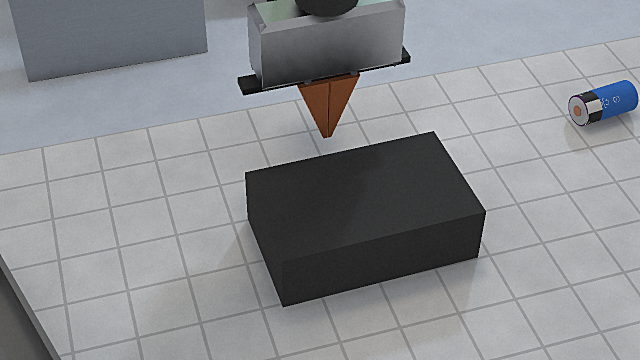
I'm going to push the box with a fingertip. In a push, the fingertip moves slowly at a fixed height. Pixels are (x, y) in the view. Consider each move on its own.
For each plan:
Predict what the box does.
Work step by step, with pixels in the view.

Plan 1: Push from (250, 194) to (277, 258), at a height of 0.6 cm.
Center of mass: (361, 215)
Looking along the push, its line passes 6.4 cm right of the center of mass.
Pushing on the right turns it counterclockwise.
Answer: It slides, and turns counterclockwise by about 30° (seen from above).

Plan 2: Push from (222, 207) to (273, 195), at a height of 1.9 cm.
Center of mass: (361, 215)
Looking along the push, its line passes 4.2 cm left of the center of mass.
Pushing on the left turns it clockwise.
Answer: It slides, and turns clockwise by about 10° (seen from above).
